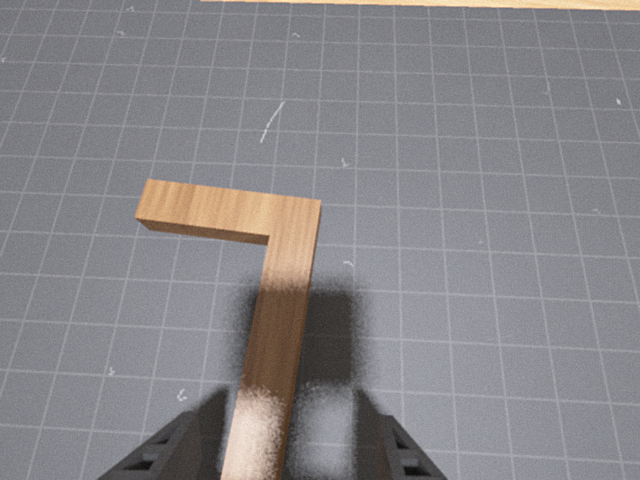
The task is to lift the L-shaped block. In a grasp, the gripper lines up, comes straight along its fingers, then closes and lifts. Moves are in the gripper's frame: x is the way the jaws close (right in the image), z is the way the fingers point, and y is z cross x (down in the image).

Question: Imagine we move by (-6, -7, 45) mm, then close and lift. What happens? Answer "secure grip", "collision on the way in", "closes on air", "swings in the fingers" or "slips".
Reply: secure grip
